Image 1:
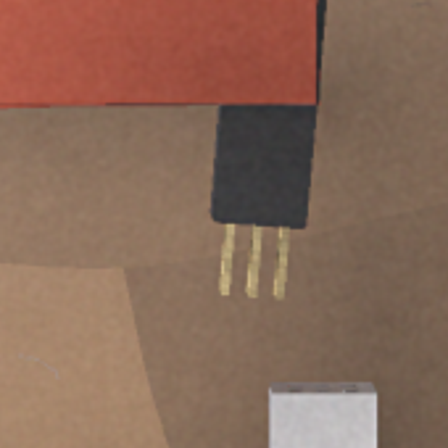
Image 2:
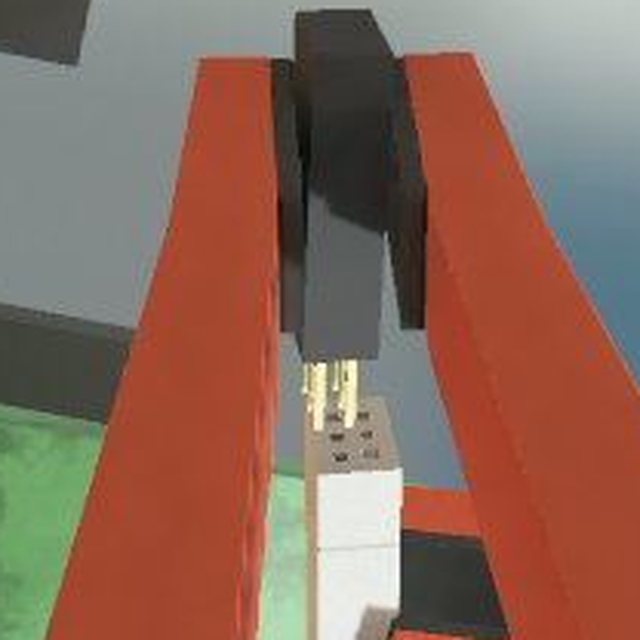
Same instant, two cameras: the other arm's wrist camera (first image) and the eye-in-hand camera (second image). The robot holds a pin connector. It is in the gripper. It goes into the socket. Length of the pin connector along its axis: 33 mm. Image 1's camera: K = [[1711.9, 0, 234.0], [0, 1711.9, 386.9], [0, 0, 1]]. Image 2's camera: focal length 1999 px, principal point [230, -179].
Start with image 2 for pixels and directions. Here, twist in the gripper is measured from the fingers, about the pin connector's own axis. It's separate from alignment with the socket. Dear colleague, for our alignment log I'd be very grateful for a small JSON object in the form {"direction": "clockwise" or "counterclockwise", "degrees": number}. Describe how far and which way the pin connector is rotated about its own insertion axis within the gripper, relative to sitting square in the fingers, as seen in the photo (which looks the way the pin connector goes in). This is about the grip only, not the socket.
{"direction": "counterclockwise", "degrees": 7.5}

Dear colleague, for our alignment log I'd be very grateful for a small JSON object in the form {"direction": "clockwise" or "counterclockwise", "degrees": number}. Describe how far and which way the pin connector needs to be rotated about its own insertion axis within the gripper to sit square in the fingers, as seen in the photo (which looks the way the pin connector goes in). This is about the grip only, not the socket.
{"direction": "clockwise", "degrees": 7.5}

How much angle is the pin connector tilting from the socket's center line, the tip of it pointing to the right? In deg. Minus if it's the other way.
-2.1

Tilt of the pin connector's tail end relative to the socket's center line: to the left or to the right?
Right

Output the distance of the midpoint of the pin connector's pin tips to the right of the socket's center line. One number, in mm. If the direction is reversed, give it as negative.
-2.1

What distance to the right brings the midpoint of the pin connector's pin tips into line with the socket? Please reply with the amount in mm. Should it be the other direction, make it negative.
2.1

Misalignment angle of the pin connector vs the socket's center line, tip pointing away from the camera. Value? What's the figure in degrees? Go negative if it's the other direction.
-5.0

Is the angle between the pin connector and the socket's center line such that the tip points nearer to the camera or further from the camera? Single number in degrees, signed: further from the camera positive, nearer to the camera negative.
-5.0

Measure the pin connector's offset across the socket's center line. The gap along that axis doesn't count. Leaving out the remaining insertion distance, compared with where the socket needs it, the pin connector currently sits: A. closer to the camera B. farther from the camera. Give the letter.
A

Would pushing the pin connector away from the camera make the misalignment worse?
No
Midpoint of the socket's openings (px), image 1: [322, 387]
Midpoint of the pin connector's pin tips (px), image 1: [251, 294]
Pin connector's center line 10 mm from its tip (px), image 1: [260, 187]
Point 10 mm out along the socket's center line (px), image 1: [323, 279]
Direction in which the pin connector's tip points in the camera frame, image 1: [-0.08, 0.98, 0.20]
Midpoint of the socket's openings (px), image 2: [351, 434]
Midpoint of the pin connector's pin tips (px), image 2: [327, 407]
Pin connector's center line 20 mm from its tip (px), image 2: [336, 185]
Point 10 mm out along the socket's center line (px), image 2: [352, 338]
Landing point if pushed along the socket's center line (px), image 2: [327, 489]
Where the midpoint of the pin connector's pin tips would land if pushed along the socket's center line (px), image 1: [251, 382]
